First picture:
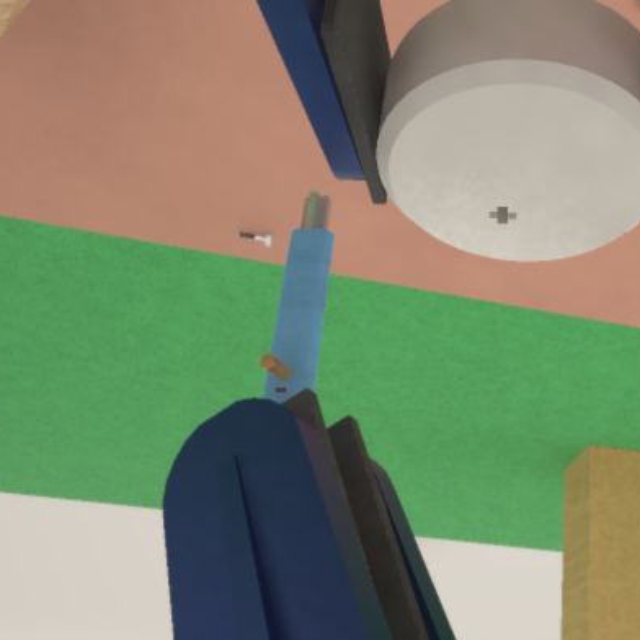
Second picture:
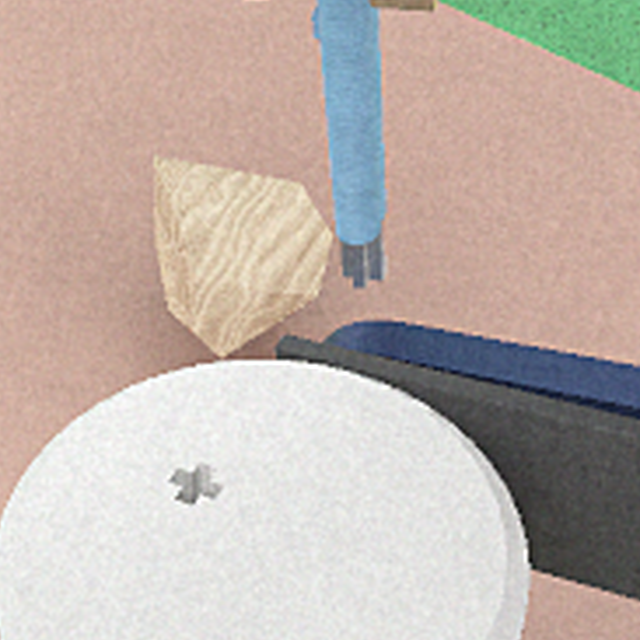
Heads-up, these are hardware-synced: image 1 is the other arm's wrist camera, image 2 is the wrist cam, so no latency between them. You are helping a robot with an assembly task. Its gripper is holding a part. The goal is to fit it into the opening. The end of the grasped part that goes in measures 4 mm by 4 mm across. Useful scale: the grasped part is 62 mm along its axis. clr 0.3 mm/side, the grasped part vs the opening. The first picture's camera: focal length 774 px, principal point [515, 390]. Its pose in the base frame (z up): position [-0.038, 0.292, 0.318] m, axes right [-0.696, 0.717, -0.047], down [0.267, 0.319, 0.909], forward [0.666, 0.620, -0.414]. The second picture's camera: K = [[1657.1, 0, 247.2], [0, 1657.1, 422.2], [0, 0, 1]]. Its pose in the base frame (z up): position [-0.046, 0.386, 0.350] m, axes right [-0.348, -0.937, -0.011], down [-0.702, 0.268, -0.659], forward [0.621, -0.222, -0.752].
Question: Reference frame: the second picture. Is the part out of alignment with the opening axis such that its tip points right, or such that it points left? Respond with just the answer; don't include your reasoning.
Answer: Right
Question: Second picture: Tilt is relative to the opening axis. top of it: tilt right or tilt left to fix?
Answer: right
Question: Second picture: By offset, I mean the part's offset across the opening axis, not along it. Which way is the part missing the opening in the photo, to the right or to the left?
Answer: It's missing it to the right.
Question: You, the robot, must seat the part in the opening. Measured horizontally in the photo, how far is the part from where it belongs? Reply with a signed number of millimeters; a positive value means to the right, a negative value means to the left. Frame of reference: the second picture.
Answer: +15.1 mm
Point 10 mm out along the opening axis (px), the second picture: [192, 406]
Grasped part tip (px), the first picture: [318, 198]
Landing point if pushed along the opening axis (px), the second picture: [364, 277]
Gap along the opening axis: 0.3 mm
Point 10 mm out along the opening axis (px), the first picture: [499, 266]
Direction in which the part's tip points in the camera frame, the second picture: [0.10, 0.69, 0.72]
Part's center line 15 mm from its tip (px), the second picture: [356, 148]
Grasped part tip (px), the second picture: [364, 275]
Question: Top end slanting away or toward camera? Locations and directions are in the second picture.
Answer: away
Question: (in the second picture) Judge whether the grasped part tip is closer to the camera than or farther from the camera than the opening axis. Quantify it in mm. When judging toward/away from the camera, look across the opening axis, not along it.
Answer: 25.5 mm farther
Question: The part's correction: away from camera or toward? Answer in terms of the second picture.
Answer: Toward the camera.
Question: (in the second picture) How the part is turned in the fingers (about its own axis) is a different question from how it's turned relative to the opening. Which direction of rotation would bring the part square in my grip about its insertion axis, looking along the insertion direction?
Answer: Counterclockwise
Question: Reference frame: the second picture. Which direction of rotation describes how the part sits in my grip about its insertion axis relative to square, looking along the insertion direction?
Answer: Clockwise
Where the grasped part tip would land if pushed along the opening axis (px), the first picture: [319, 196]
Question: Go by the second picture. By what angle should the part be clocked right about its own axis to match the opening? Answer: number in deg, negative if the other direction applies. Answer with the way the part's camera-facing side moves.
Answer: -11
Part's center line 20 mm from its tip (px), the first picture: [301, 311]
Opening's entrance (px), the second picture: [196, 483]
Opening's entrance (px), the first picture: [502, 215]
